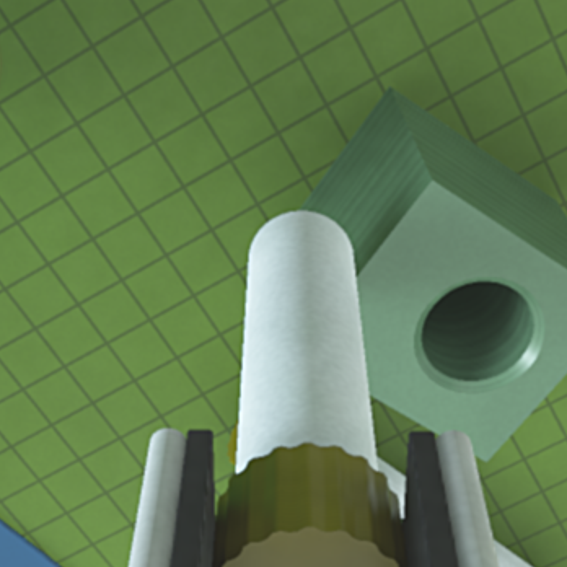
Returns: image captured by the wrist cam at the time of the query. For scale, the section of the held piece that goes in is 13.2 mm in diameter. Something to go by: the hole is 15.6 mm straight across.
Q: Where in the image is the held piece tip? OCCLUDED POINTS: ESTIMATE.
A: (301, 257)
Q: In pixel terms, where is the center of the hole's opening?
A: (479, 336)
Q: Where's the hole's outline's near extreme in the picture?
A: (465, 288)
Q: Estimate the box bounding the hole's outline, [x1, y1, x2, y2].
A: [422, 285, 536, 385]
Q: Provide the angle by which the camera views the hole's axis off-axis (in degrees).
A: 31°
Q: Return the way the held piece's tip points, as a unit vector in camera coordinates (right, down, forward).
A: [0.01, -0.51, 0.86]
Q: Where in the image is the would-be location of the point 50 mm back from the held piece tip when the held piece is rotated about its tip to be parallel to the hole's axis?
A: (346, 481)
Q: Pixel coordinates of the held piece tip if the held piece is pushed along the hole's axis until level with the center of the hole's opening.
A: (299, 247)
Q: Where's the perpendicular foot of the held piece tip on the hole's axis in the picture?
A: (484, 347)
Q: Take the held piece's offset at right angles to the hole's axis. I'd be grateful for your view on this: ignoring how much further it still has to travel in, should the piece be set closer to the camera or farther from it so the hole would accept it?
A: farther
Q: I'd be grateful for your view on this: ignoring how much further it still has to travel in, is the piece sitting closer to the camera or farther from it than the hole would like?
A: closer
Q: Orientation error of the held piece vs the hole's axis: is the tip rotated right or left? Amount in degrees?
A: Right, 3°
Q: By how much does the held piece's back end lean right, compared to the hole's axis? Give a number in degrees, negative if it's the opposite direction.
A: -3
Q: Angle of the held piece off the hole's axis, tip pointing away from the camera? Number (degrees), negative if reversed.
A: 4
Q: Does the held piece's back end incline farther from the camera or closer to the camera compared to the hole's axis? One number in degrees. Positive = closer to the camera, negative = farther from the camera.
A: 4
